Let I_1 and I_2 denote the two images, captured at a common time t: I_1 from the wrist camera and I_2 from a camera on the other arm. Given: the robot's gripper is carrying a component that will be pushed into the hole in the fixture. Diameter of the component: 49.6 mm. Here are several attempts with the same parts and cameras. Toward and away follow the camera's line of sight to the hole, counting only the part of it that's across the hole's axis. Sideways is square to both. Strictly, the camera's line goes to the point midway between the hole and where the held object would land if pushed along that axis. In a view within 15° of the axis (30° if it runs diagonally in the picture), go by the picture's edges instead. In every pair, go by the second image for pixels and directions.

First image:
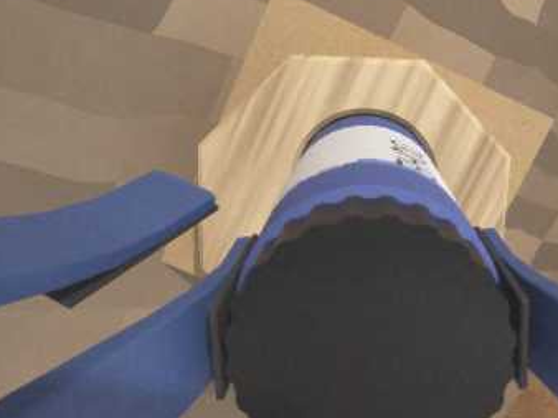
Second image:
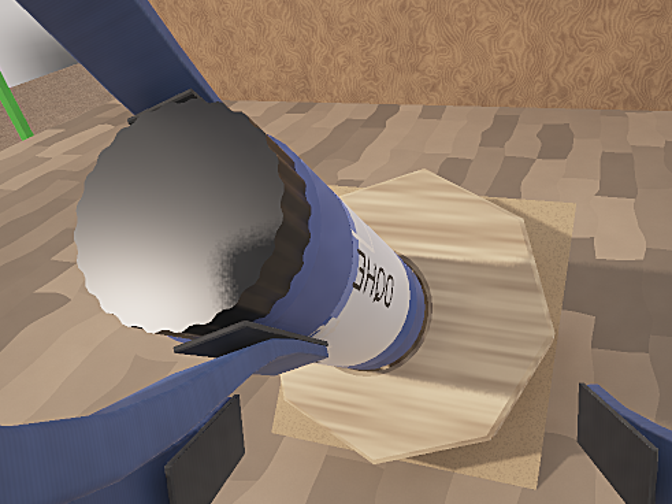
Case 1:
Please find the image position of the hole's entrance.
(367, 310)

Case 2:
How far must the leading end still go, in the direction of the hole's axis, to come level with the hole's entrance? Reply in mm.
0.8 mm

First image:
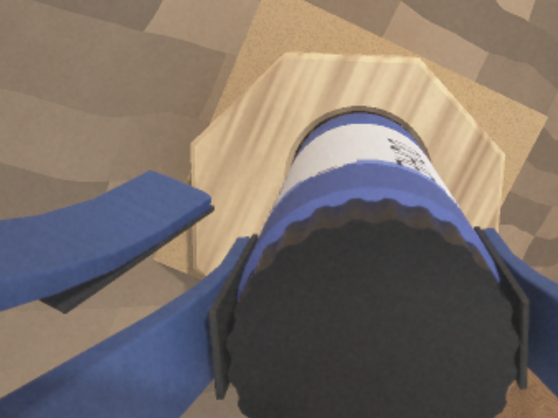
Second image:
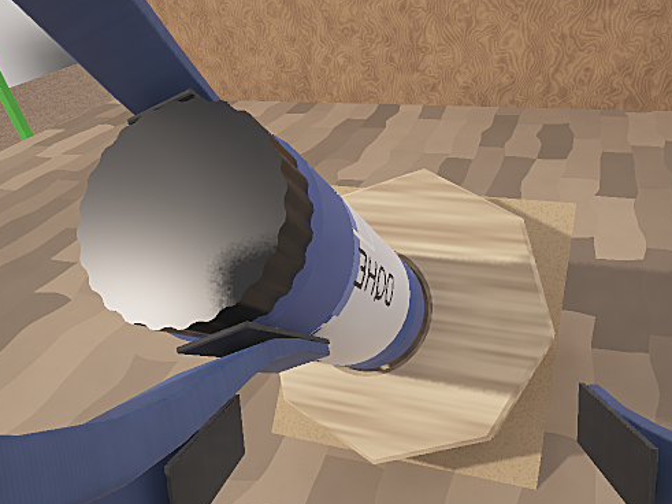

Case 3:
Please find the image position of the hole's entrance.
(367, 310)

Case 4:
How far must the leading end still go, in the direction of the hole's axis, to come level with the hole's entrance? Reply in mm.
0.3 mm

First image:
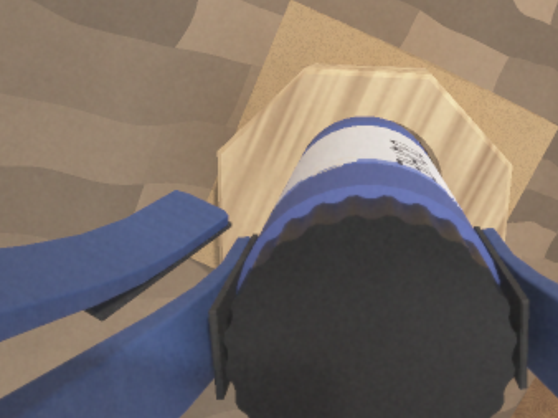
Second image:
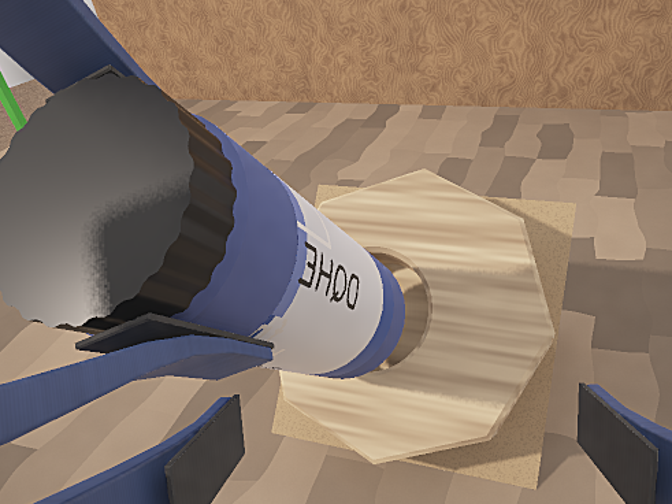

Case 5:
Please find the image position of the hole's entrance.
(367, 310)

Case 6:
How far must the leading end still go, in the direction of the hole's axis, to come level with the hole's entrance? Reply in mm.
12.7 mm

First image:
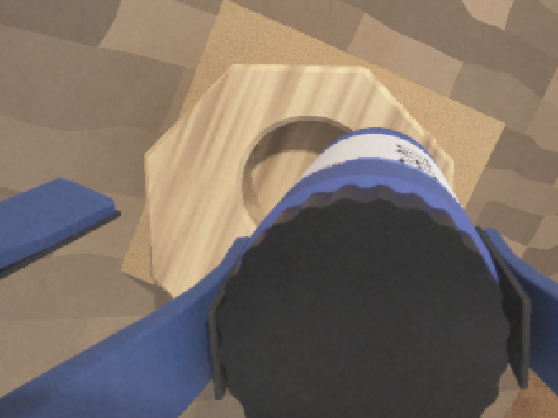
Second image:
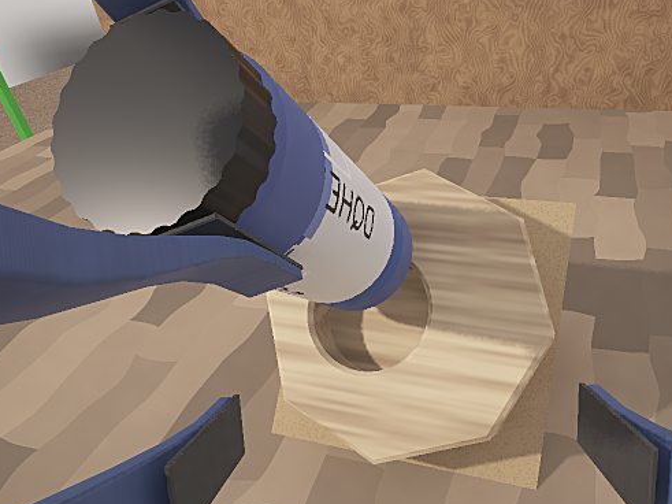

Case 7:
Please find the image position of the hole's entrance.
(367, 310)

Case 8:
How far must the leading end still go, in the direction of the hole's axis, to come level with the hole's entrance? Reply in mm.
2.0 mm

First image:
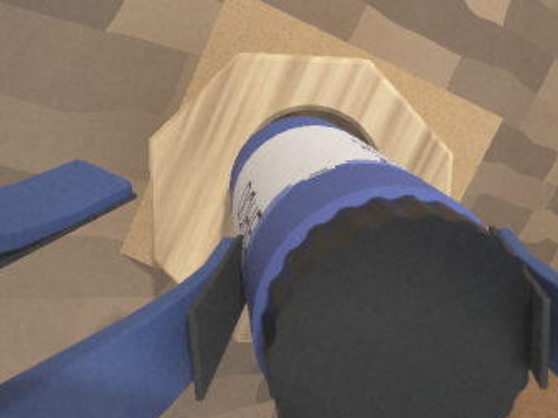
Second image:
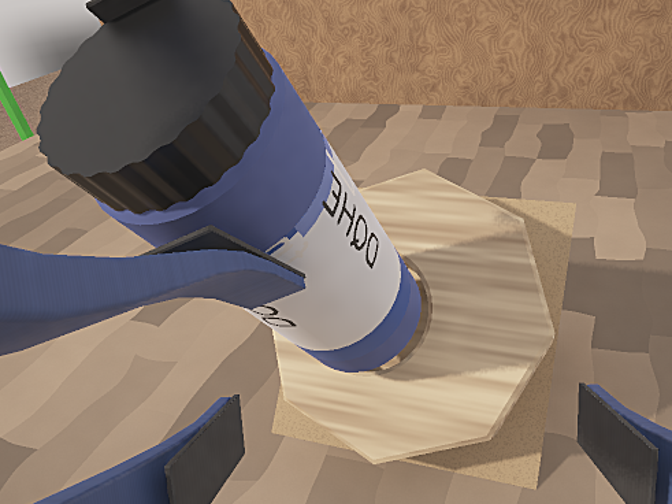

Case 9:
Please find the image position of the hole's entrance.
(367, 310)

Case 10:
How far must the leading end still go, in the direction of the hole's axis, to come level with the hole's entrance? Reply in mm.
10.1 mm

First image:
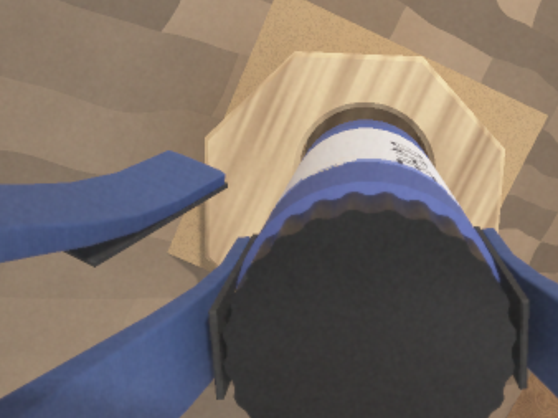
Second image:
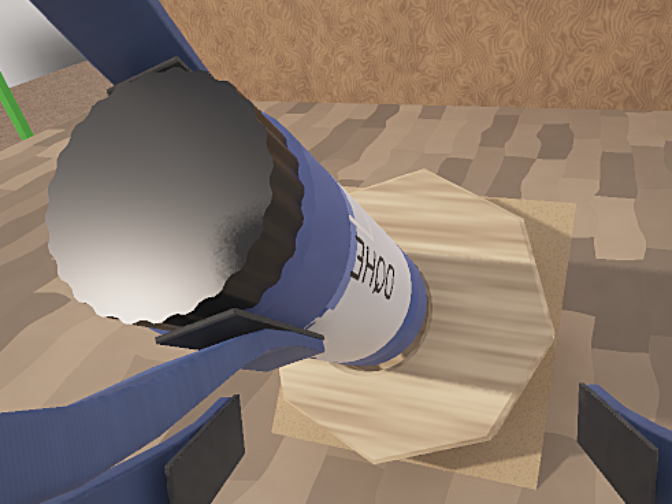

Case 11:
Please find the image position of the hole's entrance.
(367, 310)

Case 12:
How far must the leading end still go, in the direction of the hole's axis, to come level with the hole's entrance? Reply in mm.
9.6 mm
